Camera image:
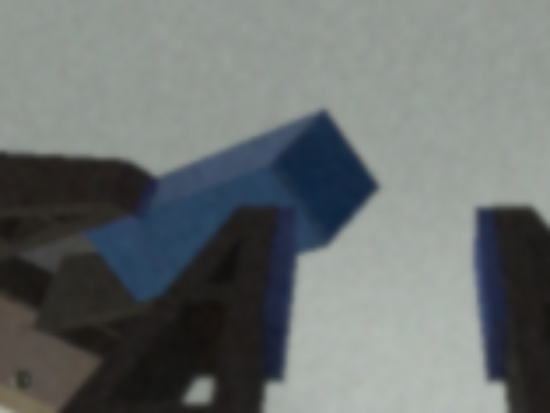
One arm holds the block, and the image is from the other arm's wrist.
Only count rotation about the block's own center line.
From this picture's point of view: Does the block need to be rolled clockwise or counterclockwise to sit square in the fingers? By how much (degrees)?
25 deg counterclockwise

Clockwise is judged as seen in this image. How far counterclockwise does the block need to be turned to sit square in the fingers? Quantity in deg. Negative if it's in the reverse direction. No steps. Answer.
25

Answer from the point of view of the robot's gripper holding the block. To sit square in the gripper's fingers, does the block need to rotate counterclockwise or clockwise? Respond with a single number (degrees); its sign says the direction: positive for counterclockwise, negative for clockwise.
-25

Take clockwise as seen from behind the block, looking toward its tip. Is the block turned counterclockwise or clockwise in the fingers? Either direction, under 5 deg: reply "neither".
Counterclockwise
